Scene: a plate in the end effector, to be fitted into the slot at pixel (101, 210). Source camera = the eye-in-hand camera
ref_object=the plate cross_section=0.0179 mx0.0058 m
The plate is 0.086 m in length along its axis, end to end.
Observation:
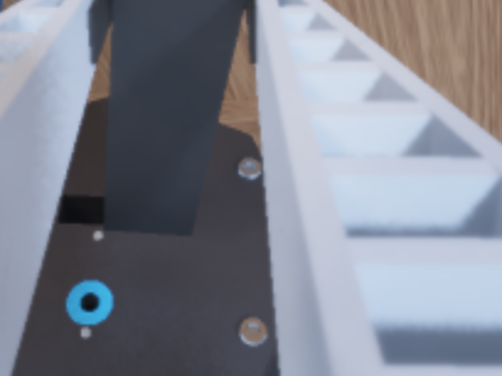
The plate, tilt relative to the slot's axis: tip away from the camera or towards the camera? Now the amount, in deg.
Away, 4°
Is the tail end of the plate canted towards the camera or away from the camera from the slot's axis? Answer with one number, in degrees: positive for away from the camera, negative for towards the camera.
-4
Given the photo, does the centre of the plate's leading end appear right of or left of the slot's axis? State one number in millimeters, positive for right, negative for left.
+10
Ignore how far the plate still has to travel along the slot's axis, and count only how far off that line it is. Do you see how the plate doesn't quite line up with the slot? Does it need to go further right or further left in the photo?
It needs to go further left.
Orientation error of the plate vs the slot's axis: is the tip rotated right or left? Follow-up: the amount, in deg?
Left, 3°
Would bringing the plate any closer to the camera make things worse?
Yes
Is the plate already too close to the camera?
Yes
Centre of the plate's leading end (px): (148, 220)
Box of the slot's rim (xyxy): [57, 194, 144, 227]
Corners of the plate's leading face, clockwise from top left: (106, 204), (192, 210), (191, 236), (103, 230)
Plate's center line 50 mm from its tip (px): (168, 74)
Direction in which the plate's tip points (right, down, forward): [-0.10, 0.66, 0.75]
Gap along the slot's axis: 19 mm
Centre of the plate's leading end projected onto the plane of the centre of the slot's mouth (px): (148, 263)
